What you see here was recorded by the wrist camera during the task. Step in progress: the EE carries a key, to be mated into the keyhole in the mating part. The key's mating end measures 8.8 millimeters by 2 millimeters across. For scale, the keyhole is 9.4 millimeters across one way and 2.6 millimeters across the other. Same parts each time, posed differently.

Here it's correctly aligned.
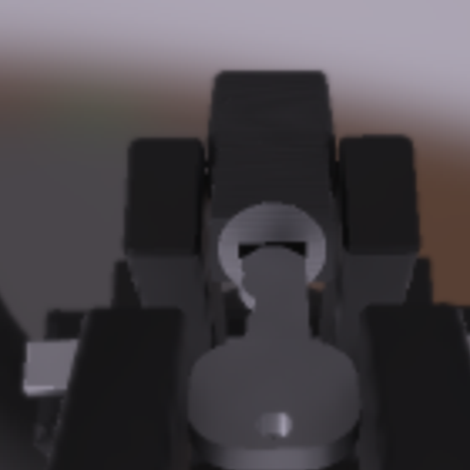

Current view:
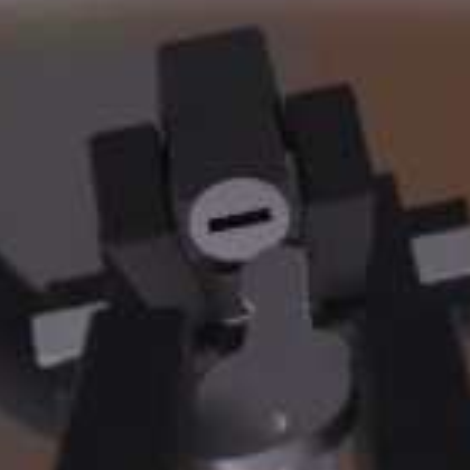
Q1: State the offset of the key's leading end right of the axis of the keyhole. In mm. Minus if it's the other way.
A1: 4
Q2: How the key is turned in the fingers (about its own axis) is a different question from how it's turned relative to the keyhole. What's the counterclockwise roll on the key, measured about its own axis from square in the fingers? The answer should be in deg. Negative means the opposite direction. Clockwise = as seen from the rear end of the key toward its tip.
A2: 21
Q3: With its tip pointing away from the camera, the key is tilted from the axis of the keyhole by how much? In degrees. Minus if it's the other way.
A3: 6
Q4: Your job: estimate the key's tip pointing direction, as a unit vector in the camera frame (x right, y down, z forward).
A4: [-0.02, -0.43, 0.90]

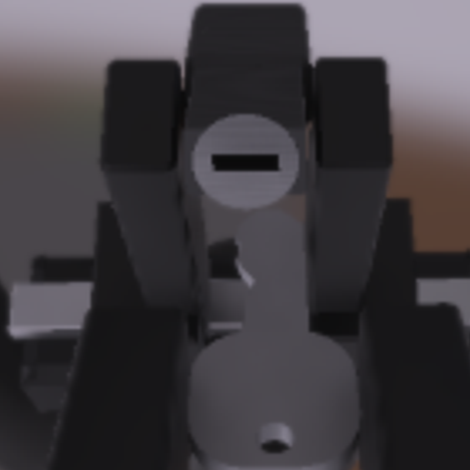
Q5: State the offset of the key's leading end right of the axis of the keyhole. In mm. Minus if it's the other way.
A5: 3
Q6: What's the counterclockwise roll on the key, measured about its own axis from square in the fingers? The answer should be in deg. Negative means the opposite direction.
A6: 0
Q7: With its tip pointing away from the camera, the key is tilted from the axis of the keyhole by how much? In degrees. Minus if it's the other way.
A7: -13
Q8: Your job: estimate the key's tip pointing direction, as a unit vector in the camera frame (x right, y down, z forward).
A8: [-0.03, -0.62, 0.79]

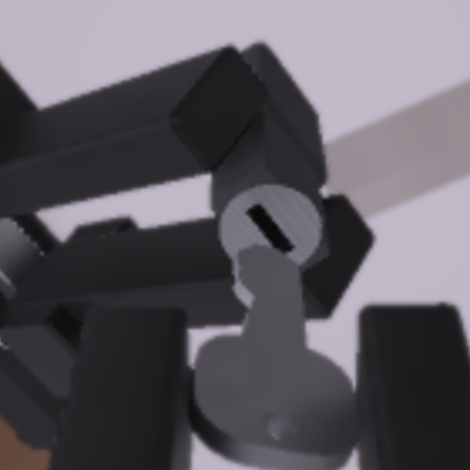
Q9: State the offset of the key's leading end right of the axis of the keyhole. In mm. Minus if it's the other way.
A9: -1
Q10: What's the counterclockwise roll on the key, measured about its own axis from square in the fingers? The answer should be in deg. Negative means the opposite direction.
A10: -16
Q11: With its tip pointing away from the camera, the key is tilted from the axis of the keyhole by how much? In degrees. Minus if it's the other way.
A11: -1
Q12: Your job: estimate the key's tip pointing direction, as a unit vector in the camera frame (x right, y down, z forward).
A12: [-0.05, -0.43, 0.90]

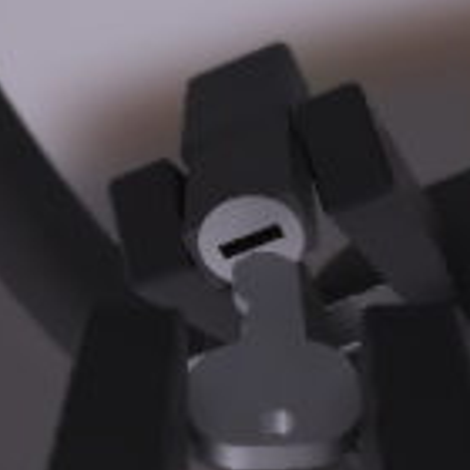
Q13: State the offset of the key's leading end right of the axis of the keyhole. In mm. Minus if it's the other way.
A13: 1
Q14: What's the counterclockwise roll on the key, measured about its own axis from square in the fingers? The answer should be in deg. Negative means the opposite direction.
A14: 0
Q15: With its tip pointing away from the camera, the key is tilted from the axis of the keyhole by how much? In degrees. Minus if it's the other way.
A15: 4
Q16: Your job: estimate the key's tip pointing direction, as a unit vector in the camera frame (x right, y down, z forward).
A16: [-0.06, -0.40, 0.91]

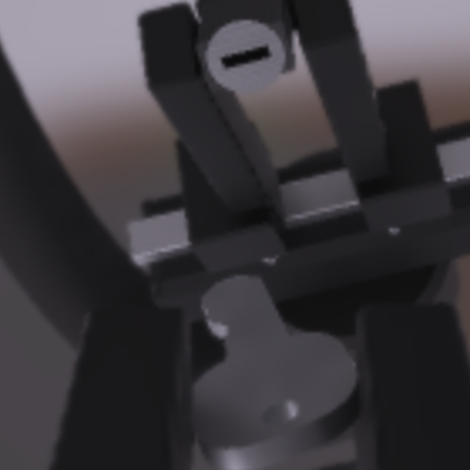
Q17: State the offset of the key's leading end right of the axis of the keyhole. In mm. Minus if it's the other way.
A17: -1
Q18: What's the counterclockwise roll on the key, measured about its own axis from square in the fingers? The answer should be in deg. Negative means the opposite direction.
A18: 17
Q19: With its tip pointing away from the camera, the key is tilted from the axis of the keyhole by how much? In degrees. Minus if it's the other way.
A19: 10
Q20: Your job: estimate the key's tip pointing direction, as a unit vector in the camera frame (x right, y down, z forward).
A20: [-0.21, -0.27, 0.94]

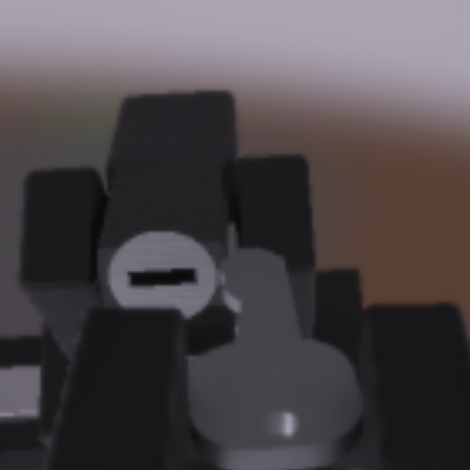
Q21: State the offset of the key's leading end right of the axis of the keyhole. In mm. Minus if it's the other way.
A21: 12
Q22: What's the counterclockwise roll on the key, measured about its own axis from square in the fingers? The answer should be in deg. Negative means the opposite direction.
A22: 0
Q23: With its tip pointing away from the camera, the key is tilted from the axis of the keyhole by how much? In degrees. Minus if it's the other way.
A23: 1
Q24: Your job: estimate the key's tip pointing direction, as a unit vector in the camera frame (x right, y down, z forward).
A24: [-0.12, -0.42, 0.90]

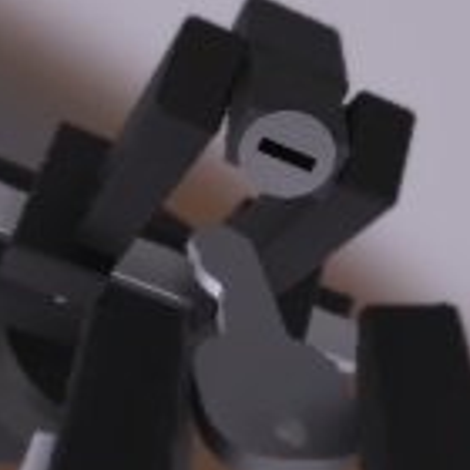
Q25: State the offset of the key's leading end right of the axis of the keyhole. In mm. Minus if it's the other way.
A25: -10
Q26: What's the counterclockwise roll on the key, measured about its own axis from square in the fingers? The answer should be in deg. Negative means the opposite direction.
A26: -20
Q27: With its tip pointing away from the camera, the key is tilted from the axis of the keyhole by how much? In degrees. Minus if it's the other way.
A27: -9
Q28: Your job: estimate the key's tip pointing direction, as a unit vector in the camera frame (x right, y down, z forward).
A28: [-0.27, -0.55, 0.79]
